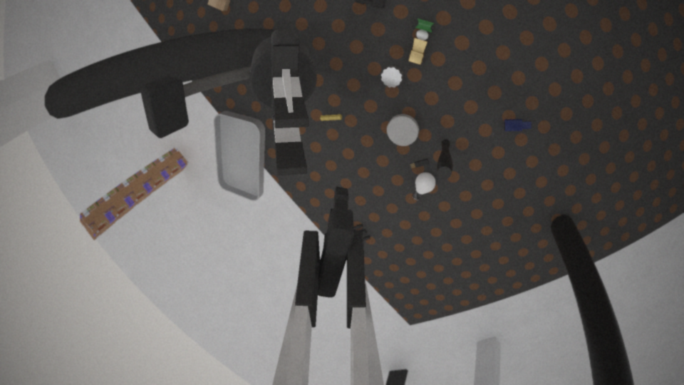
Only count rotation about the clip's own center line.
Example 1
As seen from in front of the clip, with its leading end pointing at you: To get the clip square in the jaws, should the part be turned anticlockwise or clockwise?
clockwise
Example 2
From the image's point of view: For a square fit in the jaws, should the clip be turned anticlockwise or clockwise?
anticlockwise
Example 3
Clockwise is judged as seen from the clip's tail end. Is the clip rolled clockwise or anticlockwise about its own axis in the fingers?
clockwise
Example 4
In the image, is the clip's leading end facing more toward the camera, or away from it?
away
